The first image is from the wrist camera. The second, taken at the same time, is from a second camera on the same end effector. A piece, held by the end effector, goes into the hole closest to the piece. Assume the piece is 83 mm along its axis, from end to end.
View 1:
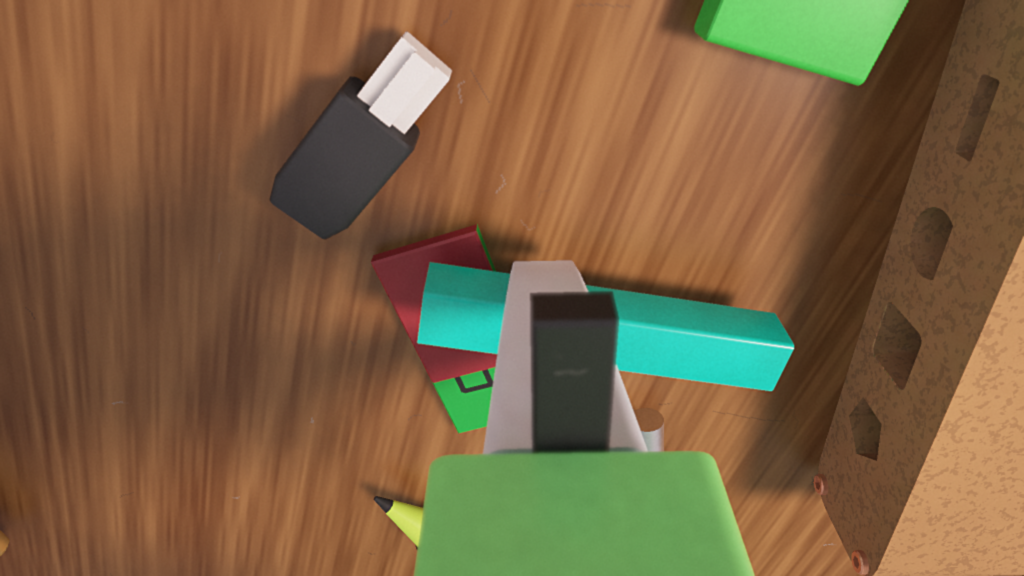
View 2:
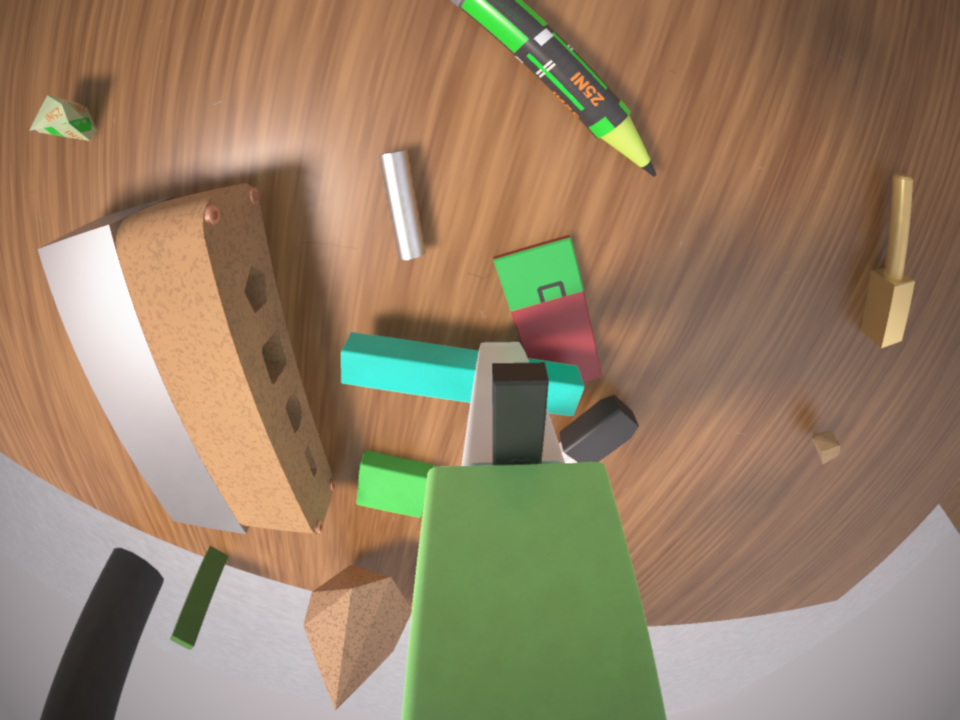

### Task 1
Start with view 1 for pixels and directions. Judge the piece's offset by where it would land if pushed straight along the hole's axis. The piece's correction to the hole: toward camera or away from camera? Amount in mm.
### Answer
Away from camera, 1 mm.

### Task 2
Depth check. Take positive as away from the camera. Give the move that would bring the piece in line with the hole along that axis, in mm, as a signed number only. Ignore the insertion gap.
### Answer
+1

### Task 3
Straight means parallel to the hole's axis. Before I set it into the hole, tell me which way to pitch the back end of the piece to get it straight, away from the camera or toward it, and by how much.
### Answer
Away from the camera by 7°

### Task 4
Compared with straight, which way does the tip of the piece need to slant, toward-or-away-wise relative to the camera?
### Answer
Toward the camera

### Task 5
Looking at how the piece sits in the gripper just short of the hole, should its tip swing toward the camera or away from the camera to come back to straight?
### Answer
Its tip should swing 7° toward the camera.

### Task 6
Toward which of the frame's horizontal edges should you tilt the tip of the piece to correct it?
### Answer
Toward the top edge

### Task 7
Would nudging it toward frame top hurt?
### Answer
No

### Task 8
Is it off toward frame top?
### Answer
No

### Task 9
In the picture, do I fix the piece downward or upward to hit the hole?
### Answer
Fix it upward in the picture.
